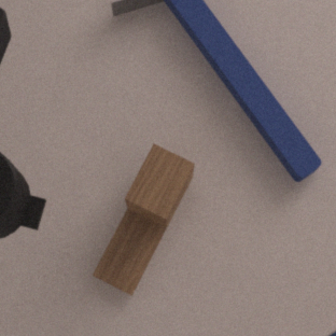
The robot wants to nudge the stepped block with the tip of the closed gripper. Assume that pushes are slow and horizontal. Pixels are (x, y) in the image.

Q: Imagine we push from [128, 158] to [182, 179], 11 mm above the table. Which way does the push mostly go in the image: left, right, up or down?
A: right

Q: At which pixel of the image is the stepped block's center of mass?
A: [154, 200]

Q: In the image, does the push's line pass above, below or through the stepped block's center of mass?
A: Above it

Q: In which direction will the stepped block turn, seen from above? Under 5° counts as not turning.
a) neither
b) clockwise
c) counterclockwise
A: b
